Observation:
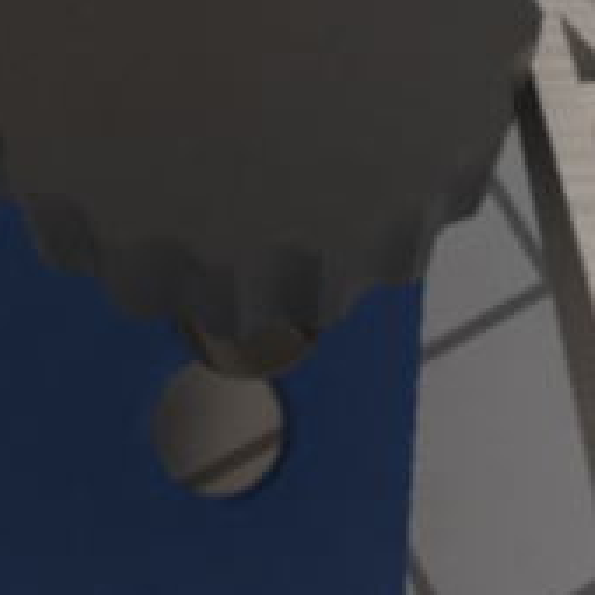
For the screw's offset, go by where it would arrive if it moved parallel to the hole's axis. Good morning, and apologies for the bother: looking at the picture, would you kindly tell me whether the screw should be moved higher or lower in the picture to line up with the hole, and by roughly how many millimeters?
Lower, by 6.0 mm

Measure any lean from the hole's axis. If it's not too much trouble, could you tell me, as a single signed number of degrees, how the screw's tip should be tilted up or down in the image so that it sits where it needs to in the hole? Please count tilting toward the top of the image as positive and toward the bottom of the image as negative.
+5°

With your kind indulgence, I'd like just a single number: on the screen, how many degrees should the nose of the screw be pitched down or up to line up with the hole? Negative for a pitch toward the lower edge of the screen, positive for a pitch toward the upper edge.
+5°

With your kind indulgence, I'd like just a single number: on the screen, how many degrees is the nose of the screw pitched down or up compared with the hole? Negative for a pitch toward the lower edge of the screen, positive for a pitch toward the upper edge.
-5°

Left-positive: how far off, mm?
-4.6 mm

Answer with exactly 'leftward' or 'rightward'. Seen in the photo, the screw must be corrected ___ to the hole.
leftward

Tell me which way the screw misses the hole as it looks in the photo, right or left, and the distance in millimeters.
Right, 4.6 millimeters
